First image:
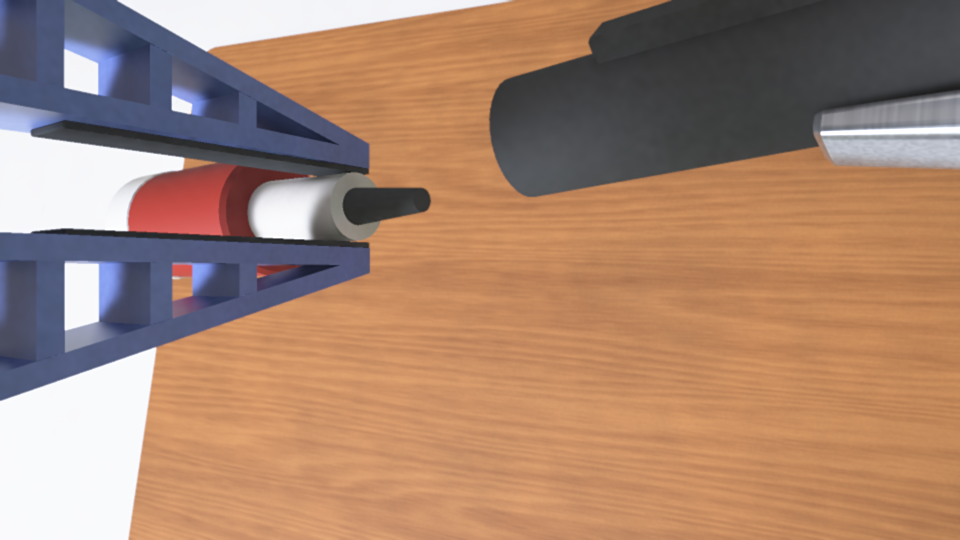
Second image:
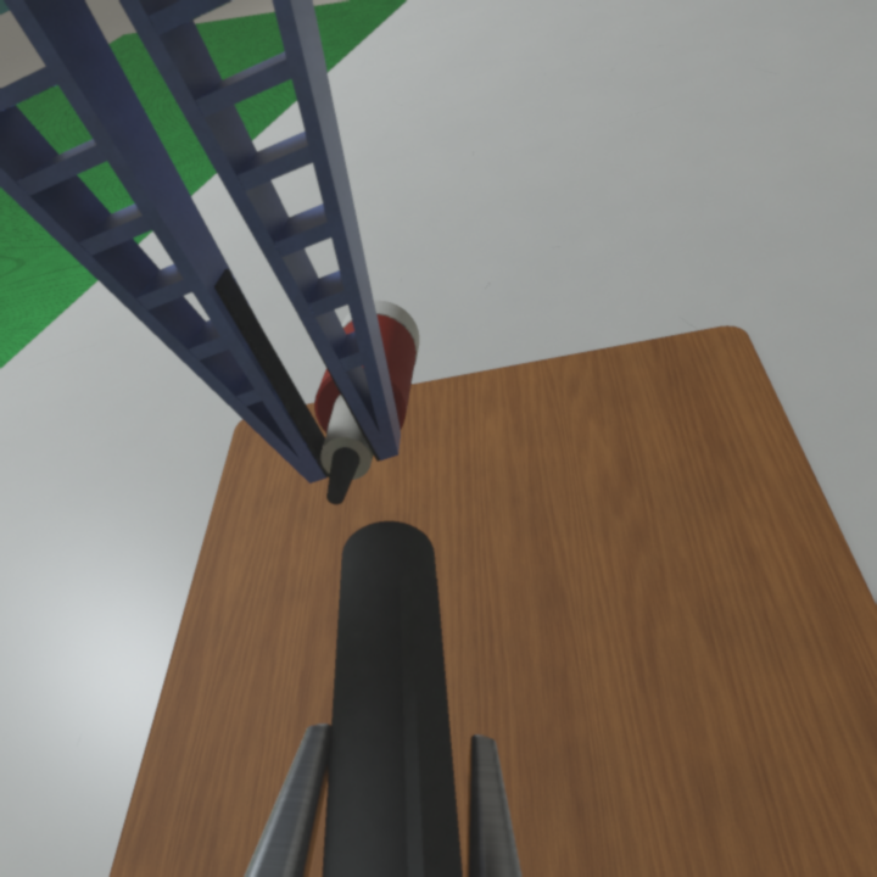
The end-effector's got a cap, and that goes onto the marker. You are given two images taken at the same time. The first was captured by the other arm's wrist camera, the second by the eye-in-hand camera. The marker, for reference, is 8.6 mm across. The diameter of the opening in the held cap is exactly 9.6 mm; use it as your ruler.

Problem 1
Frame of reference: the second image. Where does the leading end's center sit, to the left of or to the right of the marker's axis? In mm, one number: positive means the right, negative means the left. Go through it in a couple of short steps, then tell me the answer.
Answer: Leading end at (388, 555), marker at (335, 497)
Gap along the axis ≈ 8.3 mm
Pushed straight on, it lands at (394, 519)
Its miss has a component of 62.5 px to the right
Scale that way ≈ 6.99 px/mm
Offset = 62.5 / 6.99 = 8.9 mm
Answer: 8.9
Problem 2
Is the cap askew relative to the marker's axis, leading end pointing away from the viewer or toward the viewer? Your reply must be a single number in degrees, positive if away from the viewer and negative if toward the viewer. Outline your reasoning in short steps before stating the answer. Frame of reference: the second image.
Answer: Leading end at (388, 555)
30 mm back along its center line: (390, 744)
If it were straight, that would be at (358, 736)
The difference has a component of 3.7 px away from the viewer
At about 6.49 px/mm, that's 3.7 / 6.49 = 0.6 mm
Its back end leans asin(0.6 / 30) = 1° that way, so its leading end points toward the viewer
Answer: -1
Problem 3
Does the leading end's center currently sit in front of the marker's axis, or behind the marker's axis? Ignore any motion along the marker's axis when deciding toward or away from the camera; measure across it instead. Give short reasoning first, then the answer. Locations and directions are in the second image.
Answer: The second image: leading end at (388, 555), marker at (335, 497)
The first image: leading end at (521, 138), marker at (422, 199)
Let g be the gap along the axis, d the offset away from the second image's camera, and s the offset to the right in the second image
s ≈ 8.9 mm
In the second image it looks 5.8 mm out along the axis: 0.58 g + 0.81 d - 0.05 s = 5.8
In the first image it looks -5.4 mm across the axis (down is positive): 0.68 d - 0.73 s = -5.4
Solving: g = 8.5 mm, d = 1.6 mm
Answer: Behind
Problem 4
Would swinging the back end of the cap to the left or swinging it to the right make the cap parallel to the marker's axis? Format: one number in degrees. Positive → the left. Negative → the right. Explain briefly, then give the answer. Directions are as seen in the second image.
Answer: Leading end at (388, 555)
30 mm back along its center line: (390, 744)
If it were straight, that would be at (358, 736)
The difference has a component of 33.1 px to the right
At about 9.57 px/mm, that's 33.1 / 9.57 = 3.5 mm
Its back end leans asin(3.5 / 30) = 7° that way, so its leading end points to the left
Answer: 7
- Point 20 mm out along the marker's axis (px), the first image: (584, 183)
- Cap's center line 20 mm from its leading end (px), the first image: (710, 94)
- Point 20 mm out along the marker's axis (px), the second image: (309, 590)
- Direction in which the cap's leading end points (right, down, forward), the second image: [-0.07, -0.55, 0.84]
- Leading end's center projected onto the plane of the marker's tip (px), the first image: (462, 147)
